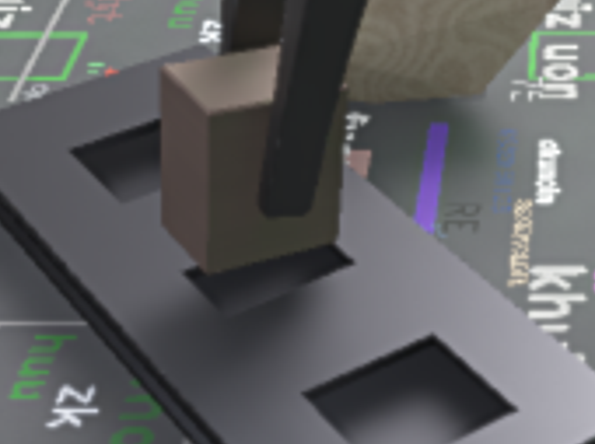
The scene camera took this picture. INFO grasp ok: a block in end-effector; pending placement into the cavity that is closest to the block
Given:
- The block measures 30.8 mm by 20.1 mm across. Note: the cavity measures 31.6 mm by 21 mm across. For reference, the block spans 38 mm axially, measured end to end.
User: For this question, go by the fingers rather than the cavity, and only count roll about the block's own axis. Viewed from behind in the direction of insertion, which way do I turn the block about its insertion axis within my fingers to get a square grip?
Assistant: Clockwise

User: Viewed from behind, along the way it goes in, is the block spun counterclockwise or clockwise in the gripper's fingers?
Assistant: counterclockwise

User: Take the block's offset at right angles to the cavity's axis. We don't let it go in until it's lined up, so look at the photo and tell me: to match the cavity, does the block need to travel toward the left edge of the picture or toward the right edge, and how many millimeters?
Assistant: Toward the right edge, 3 mm

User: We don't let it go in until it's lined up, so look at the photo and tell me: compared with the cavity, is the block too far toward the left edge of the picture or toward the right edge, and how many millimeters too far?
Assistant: Toward the left edge, 3 mm

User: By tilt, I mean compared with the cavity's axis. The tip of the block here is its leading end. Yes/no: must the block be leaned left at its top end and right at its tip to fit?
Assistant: yes
